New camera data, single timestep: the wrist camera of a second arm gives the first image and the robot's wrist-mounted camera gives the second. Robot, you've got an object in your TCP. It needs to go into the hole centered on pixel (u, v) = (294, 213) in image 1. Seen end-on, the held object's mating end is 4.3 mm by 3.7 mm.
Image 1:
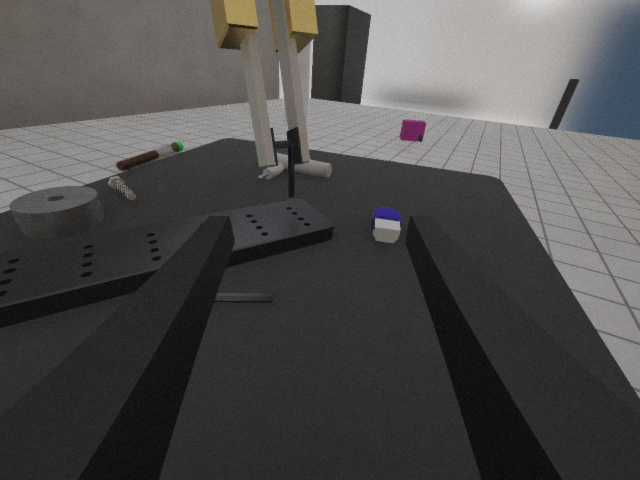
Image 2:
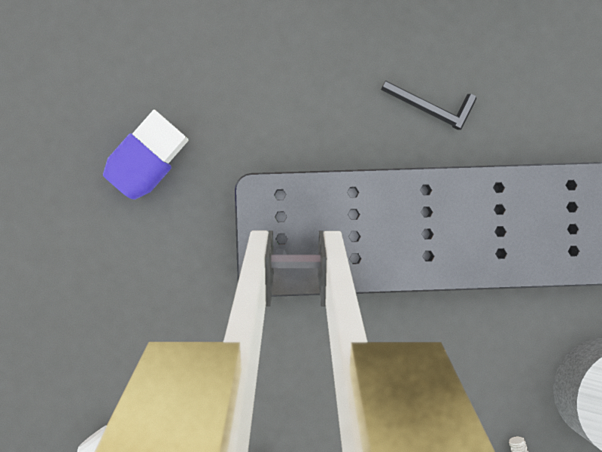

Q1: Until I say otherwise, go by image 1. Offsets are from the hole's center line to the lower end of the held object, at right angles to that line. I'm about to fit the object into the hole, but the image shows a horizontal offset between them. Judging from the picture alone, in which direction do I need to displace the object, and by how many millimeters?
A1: Right, 2 mm.

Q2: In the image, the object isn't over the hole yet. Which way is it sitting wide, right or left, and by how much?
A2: Left, 2 mm

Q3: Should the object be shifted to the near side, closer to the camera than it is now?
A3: Yes
